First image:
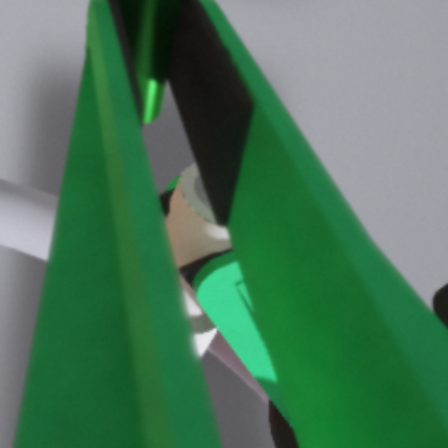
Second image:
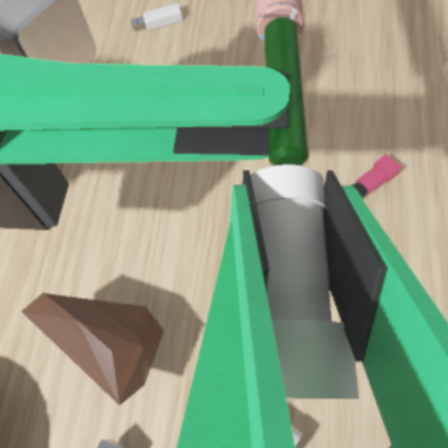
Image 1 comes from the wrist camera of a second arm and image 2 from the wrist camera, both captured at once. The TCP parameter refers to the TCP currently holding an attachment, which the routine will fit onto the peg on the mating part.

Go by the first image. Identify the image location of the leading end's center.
[223, 193]
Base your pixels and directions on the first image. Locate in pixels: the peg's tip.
[131, 110]
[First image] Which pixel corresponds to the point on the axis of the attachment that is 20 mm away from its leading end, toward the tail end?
[196, 248]
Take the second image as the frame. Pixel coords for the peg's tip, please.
[289, 163]
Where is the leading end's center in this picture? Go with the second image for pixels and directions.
[282, 182]
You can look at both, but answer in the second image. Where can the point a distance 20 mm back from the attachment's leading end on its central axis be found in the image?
[287, 261]
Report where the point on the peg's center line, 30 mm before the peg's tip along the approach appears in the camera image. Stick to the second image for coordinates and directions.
[294, 252]
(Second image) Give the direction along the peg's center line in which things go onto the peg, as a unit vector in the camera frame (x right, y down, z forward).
[0.04, -0.88, 0.47]
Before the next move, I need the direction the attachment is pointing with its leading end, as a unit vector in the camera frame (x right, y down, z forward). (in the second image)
[0.01, -0.94, 0.34]
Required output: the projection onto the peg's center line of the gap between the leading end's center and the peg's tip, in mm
21
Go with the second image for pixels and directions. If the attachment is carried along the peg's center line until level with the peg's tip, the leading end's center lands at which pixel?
[279, 116]
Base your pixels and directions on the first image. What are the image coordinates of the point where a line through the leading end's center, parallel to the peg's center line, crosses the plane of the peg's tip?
[242, 123]
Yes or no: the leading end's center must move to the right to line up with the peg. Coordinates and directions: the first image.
No
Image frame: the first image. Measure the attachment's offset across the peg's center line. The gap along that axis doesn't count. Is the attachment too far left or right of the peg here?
right
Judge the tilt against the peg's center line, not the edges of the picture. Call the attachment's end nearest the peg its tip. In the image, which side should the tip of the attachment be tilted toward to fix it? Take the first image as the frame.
Left
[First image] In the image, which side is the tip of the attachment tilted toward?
Right
